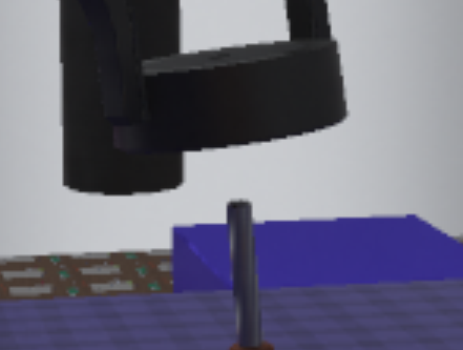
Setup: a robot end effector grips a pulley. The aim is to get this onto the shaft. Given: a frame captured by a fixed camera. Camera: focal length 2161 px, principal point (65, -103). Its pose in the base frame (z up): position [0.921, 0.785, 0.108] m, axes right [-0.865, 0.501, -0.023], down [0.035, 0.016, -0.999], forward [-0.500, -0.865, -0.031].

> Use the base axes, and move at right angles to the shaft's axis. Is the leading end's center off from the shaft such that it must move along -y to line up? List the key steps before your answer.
Move right ≈ 0.2 mm, along [-0.83, 0.56, 0.06]
Move farther from the camera ≈ -2.6 mm, along [-0.55, -0.83, 0.04]
y: 0.2 × 0.56 + -2.6 × -0.83 = 2.3 mm
Answer: no
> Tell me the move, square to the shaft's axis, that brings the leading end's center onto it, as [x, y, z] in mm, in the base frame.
[1.3, 2.2, -0.1]
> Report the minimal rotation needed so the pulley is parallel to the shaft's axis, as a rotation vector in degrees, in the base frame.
[-5, 0, 0]
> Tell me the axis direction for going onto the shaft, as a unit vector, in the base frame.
[-0.08, 0.00, -1.00]
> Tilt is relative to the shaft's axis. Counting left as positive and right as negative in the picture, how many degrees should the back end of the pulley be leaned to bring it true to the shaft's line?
-3°
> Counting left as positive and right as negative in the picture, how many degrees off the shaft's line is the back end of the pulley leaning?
3°
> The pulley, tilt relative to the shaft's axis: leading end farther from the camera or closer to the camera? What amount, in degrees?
4 degrees closer
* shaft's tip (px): (238, 201)
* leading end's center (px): (231, 133)
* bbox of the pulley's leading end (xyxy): [116, 113, 348, 154]
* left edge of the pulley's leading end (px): (116, 148)
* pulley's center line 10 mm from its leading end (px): (224, 83)
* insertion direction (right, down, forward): [0.09, 0.99, 0.07]
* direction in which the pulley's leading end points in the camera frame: [0.14, 0.99, -0.01]
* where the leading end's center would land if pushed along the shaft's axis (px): (237, 198)
